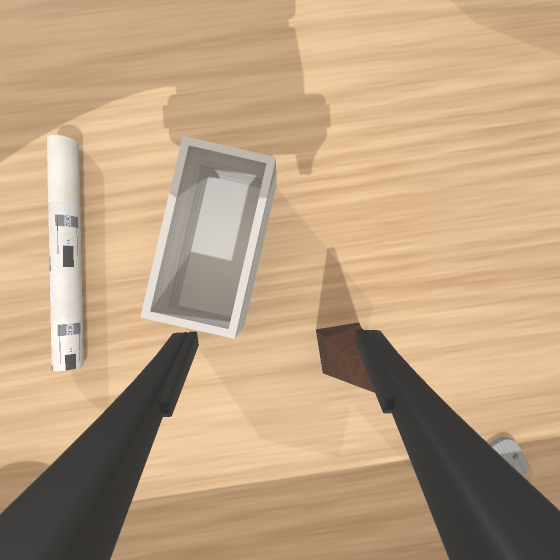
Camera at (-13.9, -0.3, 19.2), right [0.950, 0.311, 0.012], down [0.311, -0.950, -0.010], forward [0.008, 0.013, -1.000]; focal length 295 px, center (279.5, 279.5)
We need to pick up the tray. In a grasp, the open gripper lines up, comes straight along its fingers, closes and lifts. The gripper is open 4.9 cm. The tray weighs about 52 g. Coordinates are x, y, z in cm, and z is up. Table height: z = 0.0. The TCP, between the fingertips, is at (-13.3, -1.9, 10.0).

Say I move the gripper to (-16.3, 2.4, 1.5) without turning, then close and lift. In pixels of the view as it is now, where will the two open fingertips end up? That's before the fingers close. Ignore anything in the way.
(211, 228) and (293, 227)

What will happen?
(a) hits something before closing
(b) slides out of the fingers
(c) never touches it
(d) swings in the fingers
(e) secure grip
e

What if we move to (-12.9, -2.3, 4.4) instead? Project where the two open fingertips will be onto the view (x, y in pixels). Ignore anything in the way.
(233, 327) and (331, 325)

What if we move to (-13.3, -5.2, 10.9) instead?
(152, 456) and (327, 452)
